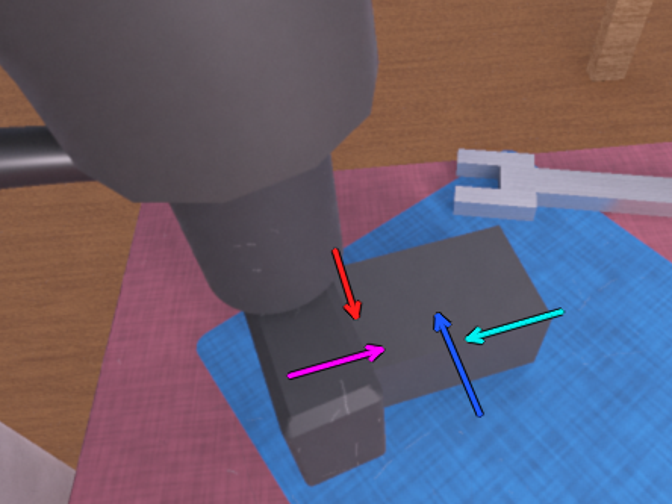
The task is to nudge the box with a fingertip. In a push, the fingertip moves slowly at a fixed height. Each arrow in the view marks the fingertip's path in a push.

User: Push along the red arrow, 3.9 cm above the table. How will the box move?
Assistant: It slides, and turns counterclockwise by about 25° (seen from above).
